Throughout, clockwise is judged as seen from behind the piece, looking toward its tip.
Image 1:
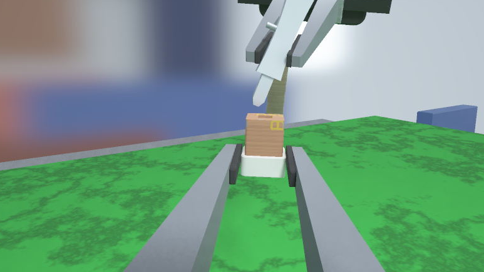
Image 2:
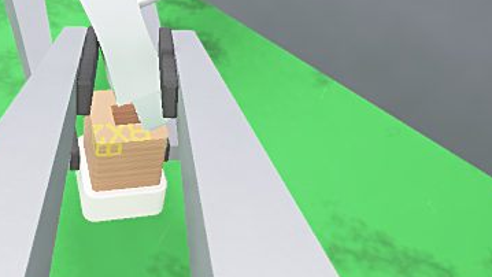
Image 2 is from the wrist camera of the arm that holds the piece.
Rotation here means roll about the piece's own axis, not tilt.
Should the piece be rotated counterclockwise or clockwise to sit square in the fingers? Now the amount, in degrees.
19° clockwise
